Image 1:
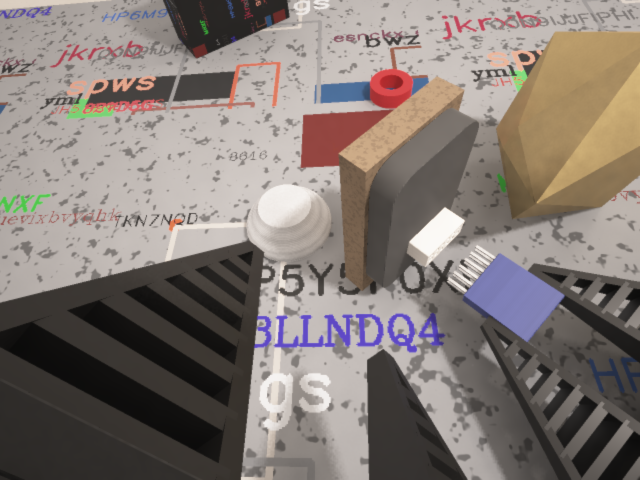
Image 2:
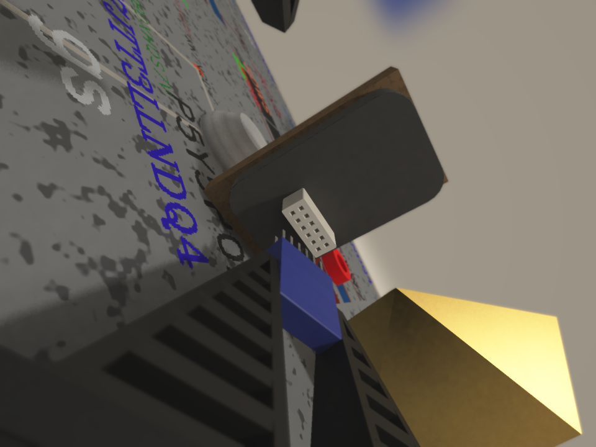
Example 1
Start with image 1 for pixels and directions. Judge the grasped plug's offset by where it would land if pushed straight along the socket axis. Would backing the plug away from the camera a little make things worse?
Yes
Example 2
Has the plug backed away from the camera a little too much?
Yes
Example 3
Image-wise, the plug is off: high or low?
Low
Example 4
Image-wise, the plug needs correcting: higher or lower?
Higher
